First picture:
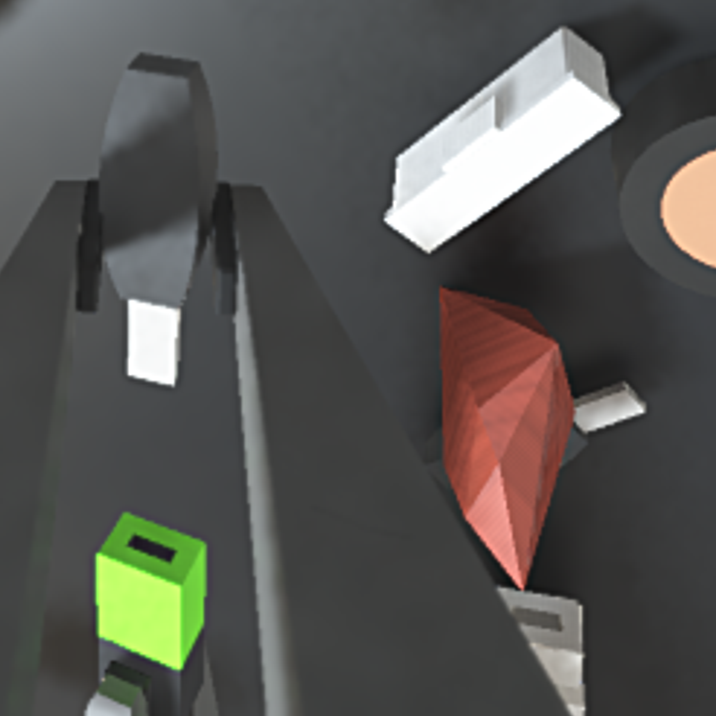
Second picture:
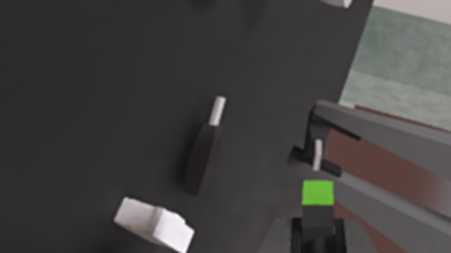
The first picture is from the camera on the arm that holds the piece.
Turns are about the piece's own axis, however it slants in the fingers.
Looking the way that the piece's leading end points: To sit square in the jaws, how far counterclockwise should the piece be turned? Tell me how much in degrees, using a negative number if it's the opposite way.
17
